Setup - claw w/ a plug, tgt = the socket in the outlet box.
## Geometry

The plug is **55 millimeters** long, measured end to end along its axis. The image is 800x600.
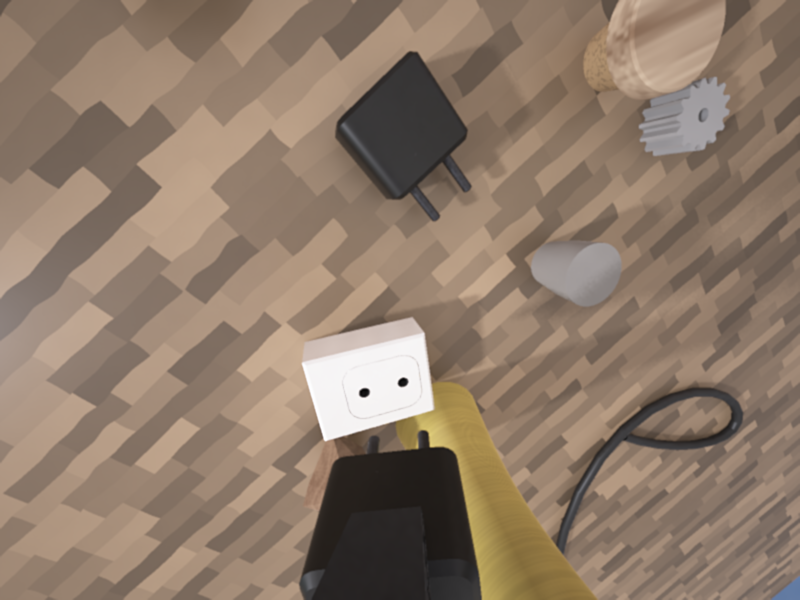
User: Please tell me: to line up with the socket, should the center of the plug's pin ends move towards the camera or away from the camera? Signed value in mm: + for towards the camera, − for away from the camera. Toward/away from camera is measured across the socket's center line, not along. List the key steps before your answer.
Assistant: Tip at [398, 436], socket at [383, 387]
Gap along the axis ≈ 32.1 mm
Pushed straight in, it lands at [383, 389]
Its miss has a component of 2.1 px away from the camera
Scale that way ≈ 1.78 px/mm
Offset = 2.1 / 1.78 = 1.2 mm
Answer: +1.2

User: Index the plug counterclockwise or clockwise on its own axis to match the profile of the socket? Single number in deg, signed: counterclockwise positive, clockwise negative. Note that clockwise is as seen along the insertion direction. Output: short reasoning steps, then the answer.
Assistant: Across its tip, its midline runs from [369, 439] to [428, 433]
Matched to the socket, that would run from [369, 439] to [428, 433]
So it's rolled about 0°
Answer: 0

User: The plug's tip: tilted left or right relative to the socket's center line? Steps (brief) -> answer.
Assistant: Tip at [398, 436]
20 mm back along its center line: [397, 480]
If it were straight, that would be at [412, 478]
The difference has a component of 15.2 px left
At about 3.11 px/mm, that's 15.2 / 3.11 = 4.9 mm
Its tail end leans asin(4.9 / 20) = 14° that way, so its tip points right
Answer: Right

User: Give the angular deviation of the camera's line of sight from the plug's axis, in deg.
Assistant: 42

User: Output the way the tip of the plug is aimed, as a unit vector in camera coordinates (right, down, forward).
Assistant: [0.02, -0.32, 0.95]

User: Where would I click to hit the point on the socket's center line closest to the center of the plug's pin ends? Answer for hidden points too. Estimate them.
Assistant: [399, 433]

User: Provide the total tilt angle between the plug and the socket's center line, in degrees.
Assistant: 14
